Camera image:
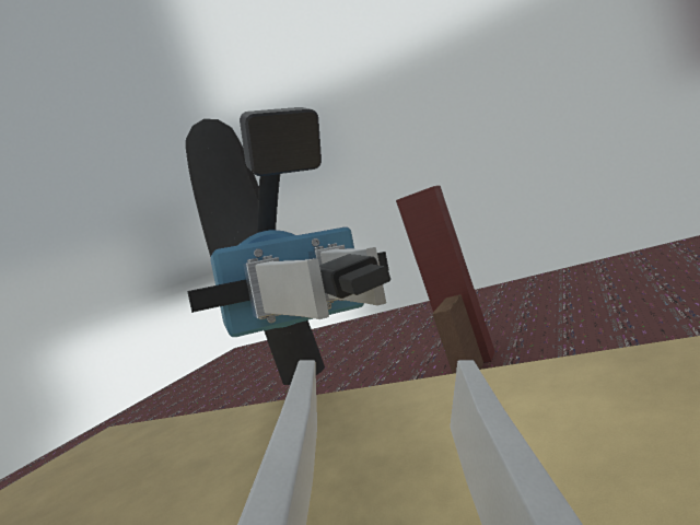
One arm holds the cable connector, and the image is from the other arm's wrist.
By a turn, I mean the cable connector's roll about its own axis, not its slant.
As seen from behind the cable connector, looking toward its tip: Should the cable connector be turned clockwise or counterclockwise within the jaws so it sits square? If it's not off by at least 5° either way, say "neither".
counterclockwise
